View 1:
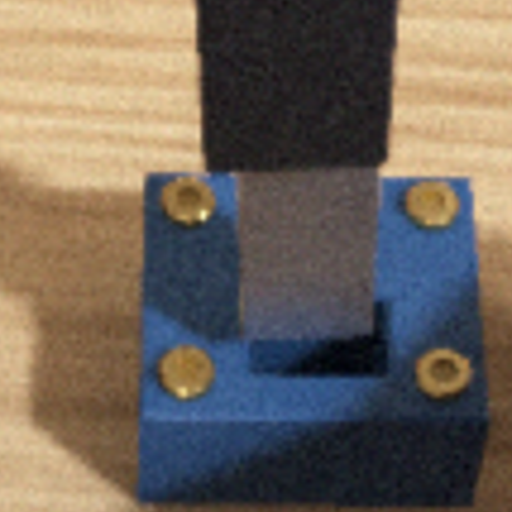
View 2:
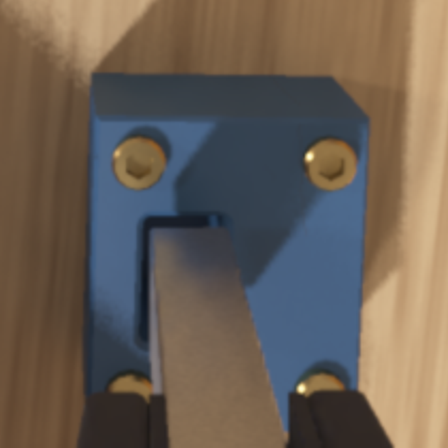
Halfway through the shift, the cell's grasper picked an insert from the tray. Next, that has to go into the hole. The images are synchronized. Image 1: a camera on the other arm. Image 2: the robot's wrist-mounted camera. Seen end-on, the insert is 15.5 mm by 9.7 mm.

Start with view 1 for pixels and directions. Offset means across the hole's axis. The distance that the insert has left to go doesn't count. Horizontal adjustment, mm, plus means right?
2 mm
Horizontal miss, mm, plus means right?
-2 mm
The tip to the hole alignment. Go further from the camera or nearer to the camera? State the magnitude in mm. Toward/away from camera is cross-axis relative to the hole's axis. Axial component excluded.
0 mm
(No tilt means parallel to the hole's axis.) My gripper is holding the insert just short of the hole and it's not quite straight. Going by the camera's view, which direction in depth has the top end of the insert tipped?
Toward the camera
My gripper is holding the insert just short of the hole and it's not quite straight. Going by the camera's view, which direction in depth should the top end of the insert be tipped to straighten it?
Away from the camera
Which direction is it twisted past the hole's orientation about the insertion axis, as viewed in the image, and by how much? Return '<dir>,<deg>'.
counterclockwise,2
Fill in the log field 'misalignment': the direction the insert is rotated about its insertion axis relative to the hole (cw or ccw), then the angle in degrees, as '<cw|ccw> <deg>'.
ccw 2
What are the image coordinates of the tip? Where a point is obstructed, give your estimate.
(305,302)
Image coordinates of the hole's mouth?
(317,332)
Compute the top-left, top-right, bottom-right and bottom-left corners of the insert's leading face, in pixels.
(238,269), (367,263), (373,335), (241,341)
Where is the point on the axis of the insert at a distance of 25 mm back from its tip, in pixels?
(306,190)
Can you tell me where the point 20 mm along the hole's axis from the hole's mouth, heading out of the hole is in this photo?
(328,238)
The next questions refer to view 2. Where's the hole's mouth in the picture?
(183,281)
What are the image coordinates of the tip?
(189,291)
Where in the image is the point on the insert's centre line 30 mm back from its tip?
(209,419)
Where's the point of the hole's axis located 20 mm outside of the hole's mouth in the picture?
(204,364)
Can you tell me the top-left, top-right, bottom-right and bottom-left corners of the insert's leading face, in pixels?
(149,228), (229,227), (229,355), (150,355)
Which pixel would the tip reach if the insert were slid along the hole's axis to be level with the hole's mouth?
(183,267)
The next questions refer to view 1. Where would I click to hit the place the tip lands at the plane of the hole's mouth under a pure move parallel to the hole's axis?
(302,332)
